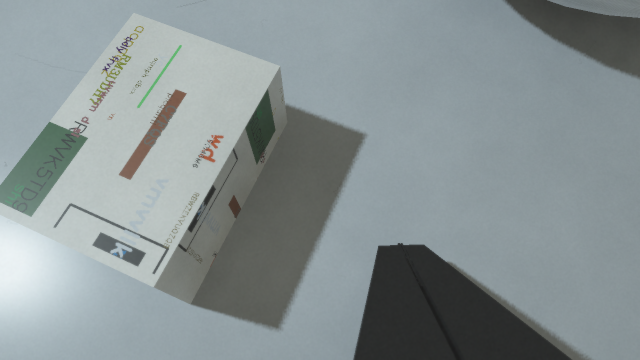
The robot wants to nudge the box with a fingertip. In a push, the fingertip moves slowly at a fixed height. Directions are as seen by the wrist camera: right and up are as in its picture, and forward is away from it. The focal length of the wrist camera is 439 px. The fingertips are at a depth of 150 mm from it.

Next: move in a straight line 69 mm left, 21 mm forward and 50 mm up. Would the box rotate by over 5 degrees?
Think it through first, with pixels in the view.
The push goes from [399, 261] to [211, 122].
In the view, it goes mostly left.
The center of mass is at [161, 157]. Projected to the push's height, it's at [170, 169].
The push's line passes above the center of mass.
Pushing left, above the center of mass, turns it counterclockwise.
Answer: Yes

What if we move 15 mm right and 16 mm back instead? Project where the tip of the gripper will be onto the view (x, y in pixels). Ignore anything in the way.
[459, 271]

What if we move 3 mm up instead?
[399, 252]
